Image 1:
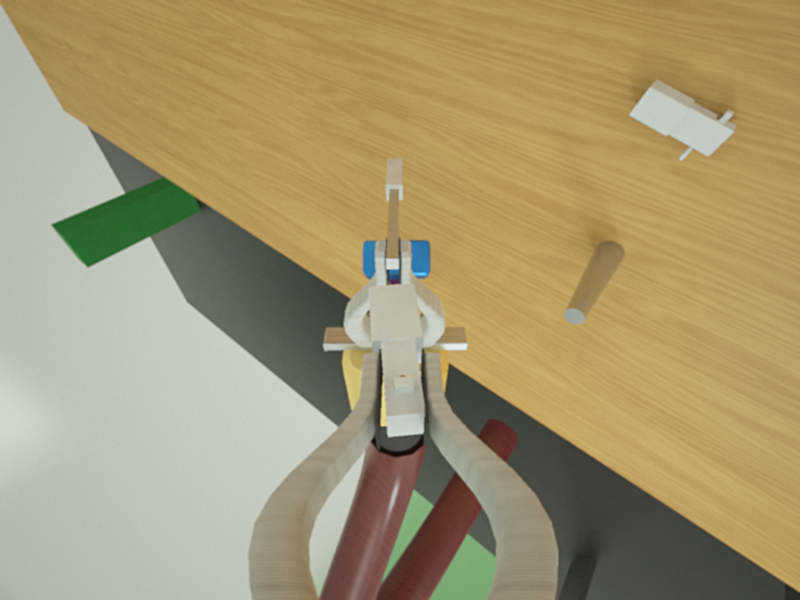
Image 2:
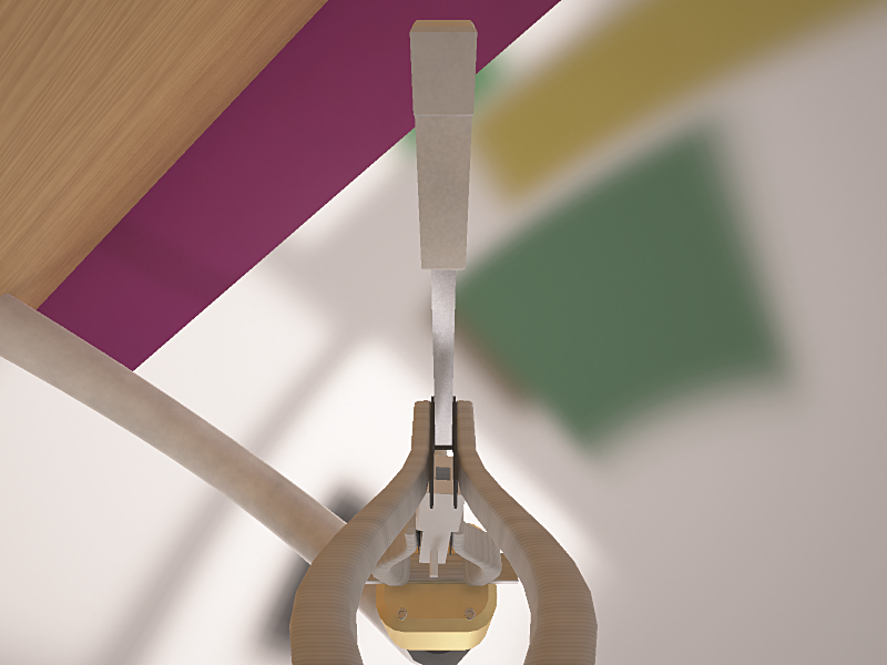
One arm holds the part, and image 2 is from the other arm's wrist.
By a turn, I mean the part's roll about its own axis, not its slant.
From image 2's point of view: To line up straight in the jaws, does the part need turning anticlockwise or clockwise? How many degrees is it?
0°

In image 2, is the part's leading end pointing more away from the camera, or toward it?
Toward
